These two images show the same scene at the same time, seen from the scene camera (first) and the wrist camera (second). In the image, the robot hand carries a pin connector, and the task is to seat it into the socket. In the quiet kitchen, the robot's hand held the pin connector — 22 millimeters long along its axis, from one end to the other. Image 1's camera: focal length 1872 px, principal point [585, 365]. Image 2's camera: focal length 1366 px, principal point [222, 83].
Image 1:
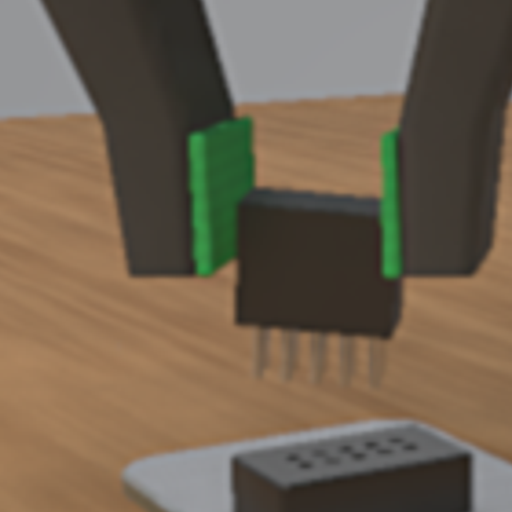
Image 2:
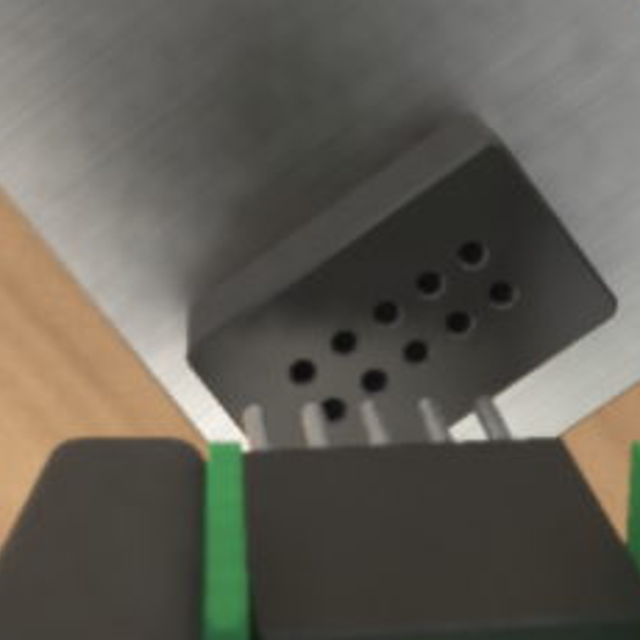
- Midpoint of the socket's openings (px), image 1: [352, 452]
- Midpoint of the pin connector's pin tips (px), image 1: [318, 377]
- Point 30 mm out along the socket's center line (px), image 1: [346, 208]
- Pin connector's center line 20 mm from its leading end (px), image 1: [322, 215]
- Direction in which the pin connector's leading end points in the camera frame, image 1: [-0.08, 0.94, 0.34]
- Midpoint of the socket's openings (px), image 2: [402, 334]
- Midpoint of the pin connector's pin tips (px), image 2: [368, 436]
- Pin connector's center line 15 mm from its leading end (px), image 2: [425, 599]
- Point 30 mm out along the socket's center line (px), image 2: [496, 584]
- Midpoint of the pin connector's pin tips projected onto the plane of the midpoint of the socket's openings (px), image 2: [351, 368]
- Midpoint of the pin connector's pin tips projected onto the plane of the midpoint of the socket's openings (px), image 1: [320, 457]

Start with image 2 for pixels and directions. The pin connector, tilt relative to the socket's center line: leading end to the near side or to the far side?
Near side

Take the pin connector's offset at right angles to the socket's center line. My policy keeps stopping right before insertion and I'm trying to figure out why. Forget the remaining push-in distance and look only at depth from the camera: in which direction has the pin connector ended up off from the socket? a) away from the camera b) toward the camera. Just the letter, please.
a

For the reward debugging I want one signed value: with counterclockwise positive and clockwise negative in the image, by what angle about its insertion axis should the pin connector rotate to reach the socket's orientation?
37°

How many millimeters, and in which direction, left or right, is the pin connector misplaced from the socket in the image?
4.0 mm, left

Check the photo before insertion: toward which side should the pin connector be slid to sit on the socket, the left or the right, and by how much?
The right, 4.0 mm

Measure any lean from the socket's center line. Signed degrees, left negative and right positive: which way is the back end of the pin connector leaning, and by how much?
+2°

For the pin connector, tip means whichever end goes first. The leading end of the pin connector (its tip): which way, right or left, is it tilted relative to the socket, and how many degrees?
Left, 2°

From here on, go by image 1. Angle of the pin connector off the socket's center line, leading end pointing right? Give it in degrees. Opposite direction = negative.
-3

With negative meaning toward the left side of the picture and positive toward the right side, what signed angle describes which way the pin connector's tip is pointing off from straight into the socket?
-3°

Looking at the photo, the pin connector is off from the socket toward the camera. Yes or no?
Yes
